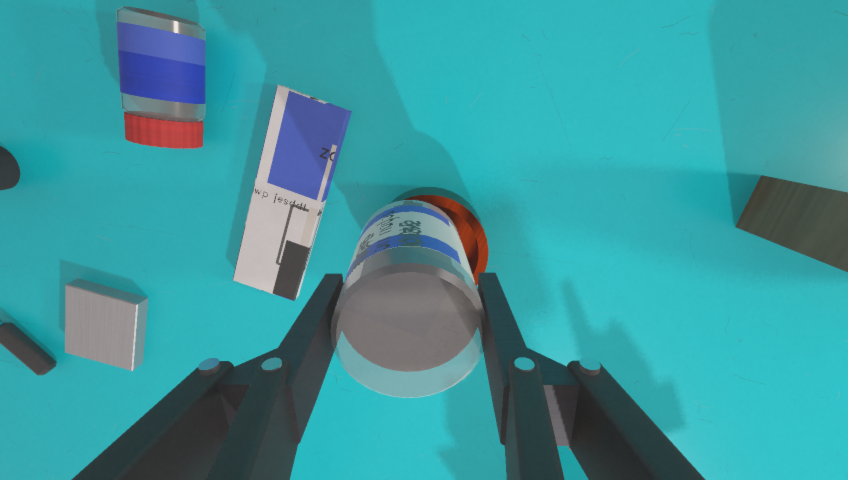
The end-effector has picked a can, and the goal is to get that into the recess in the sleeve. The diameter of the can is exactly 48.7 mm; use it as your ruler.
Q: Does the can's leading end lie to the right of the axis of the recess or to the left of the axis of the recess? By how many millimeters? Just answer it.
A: Left, 9.2 mm
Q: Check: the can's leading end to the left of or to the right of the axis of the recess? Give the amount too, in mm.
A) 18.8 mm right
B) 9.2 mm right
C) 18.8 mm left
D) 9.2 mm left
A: D
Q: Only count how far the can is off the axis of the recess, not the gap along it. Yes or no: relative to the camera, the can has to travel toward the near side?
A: No
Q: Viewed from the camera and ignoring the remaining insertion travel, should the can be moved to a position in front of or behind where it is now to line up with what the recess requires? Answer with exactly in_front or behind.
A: behind
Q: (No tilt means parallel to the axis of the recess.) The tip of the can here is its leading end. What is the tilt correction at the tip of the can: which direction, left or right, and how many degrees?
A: Right, 5°
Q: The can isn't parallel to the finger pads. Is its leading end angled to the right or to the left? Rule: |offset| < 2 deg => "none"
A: Left
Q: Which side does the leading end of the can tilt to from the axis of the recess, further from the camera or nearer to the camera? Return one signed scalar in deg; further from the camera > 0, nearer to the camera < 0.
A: -2
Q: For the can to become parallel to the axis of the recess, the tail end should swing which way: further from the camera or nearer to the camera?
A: Nearer
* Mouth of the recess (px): (427,254)
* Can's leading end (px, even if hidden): (409,247)
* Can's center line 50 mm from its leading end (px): (409,296)
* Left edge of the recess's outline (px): (378,244)
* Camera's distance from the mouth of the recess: 20.2 cm
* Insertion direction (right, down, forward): [0.05, -0.30, 0.95]
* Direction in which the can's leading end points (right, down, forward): [-0.03, -0.34, 0.94]
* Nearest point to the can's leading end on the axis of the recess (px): (427,257)
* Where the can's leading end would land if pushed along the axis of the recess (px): (410,244)
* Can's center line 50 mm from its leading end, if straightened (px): (398,291)
